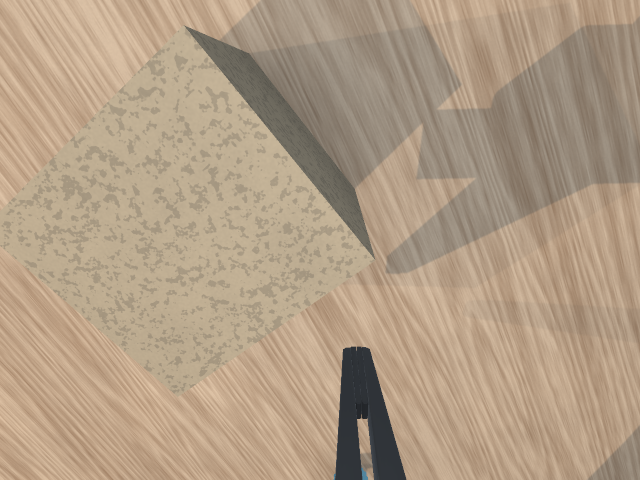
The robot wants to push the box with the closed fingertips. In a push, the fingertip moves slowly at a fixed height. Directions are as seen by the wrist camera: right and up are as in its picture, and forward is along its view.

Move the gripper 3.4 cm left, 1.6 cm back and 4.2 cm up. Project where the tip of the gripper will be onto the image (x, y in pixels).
[261, 245]

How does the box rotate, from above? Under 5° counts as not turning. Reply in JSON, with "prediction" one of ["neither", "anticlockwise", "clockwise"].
{"prediction": "neither"}
